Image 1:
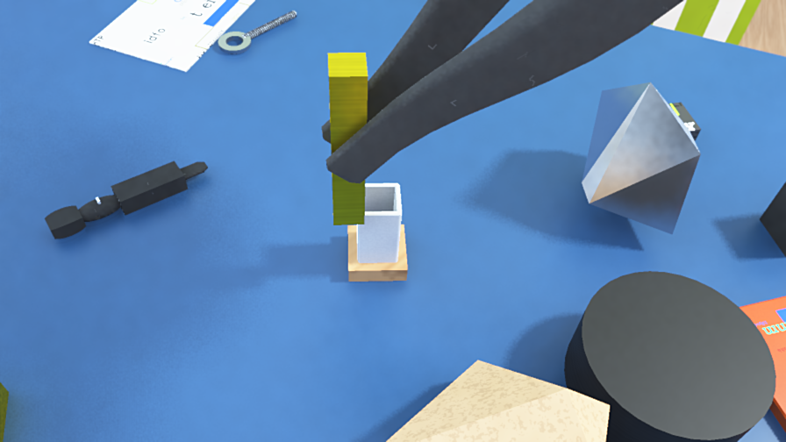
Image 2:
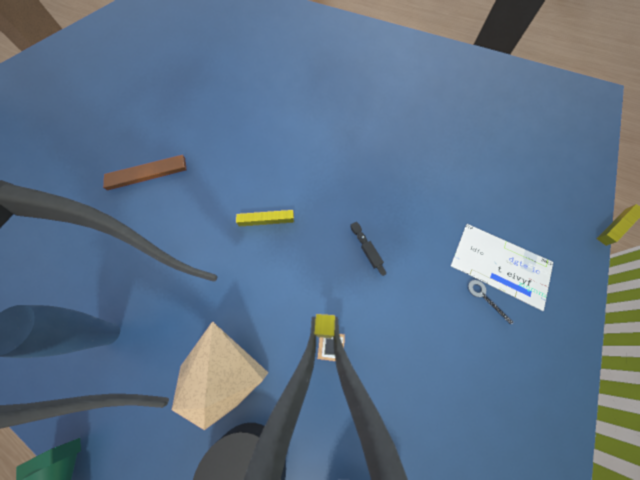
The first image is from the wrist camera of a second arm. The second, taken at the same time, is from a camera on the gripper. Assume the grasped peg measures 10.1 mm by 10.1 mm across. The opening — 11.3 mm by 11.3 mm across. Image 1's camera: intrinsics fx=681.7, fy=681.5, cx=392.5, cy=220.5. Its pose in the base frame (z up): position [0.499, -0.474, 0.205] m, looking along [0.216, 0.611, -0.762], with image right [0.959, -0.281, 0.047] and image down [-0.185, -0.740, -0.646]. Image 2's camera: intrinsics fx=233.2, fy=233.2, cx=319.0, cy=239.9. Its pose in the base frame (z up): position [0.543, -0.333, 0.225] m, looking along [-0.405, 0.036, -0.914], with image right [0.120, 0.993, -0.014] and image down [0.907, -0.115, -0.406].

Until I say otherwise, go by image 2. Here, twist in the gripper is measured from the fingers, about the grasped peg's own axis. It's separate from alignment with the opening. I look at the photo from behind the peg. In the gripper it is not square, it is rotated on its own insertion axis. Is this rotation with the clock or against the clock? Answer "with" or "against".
with
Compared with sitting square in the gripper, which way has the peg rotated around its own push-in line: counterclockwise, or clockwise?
It has rotated clockwise, by 4 degrees.
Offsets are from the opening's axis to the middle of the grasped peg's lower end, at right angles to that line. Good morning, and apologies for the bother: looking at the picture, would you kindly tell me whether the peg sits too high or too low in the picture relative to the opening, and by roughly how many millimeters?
Too high, by 11 mm
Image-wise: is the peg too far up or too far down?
Too far up
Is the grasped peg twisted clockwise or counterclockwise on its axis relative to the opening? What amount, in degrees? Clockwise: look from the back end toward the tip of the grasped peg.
Counterclockwise, 2°
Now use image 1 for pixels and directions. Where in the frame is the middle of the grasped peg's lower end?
(348, 213)
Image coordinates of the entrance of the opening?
(379, 198)
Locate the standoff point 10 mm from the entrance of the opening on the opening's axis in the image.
(380, 177)
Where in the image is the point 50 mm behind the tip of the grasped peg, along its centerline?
(347, 95)
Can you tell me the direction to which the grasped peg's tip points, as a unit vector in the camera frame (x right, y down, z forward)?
[-0.05, 0.64, 0.77]
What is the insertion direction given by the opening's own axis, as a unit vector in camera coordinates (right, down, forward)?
[-0.05, 0.65, 0.76]
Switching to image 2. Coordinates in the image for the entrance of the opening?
(332, 346)
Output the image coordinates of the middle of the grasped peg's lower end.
(324, 330)
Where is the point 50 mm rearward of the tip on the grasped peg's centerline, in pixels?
(324, 325)
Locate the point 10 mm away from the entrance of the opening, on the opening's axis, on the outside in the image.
(333, 346)
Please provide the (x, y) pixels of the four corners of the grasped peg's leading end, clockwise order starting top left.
(318, 323), (331, 324), (331, 338), (317, 337)
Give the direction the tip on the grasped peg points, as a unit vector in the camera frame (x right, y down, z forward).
[0.02, 0.41, 0.91]
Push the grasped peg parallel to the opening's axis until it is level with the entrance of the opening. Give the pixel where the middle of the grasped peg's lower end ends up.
(324, 330)
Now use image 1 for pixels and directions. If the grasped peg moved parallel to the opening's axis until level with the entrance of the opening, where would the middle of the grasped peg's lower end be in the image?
(348, 213)
